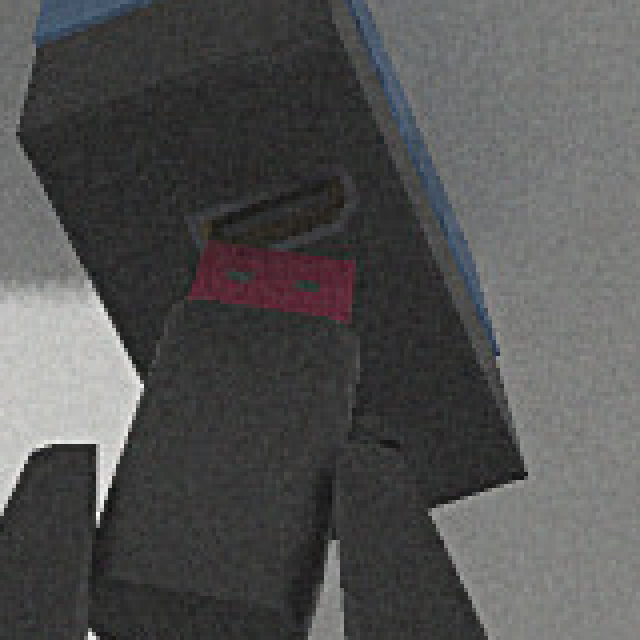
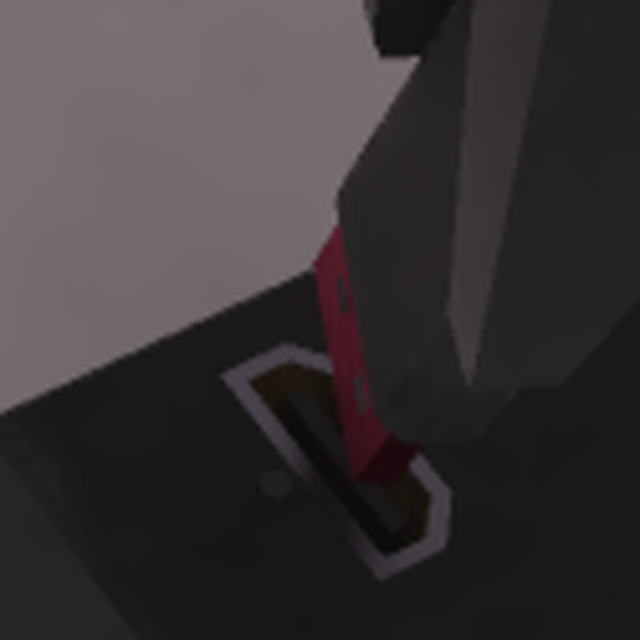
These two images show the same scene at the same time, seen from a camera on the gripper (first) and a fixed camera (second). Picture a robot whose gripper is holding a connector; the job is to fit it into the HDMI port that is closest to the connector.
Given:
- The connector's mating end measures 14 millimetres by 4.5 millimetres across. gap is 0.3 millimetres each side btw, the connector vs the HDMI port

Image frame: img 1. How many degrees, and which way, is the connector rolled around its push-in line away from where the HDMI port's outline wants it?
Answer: 22° clockwise.

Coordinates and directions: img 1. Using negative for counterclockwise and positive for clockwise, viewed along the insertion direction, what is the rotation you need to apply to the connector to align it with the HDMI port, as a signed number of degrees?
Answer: -22°

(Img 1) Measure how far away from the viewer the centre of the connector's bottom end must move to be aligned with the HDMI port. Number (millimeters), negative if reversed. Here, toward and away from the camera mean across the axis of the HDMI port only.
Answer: 0.0

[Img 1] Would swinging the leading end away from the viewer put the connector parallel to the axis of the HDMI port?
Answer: yes

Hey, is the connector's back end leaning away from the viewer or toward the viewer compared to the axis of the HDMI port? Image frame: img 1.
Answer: away

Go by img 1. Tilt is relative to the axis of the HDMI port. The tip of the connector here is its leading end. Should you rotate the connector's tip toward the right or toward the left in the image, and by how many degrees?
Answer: Toward the left, 13°

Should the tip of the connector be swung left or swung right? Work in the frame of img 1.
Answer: It should be swung left.
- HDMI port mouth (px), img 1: (276, 219)
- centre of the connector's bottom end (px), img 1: (281, 268)
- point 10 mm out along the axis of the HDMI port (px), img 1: (281, 283)
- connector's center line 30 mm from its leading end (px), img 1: (212, 540)
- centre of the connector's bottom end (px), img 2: (368, 372)
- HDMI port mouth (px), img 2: (349, 452)
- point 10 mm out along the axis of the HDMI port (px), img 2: (375, 353)
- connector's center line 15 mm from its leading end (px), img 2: (444, 262)
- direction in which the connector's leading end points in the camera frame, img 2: [-0.16, 0.36, 0.92]
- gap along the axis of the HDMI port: 7.9 mm
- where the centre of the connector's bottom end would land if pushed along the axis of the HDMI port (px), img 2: (348, 450)
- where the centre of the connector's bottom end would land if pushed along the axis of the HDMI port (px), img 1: (278, 218)

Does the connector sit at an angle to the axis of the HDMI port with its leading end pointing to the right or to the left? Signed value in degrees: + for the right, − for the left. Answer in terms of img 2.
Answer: -10

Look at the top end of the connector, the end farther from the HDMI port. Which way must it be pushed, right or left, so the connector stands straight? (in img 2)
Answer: Left
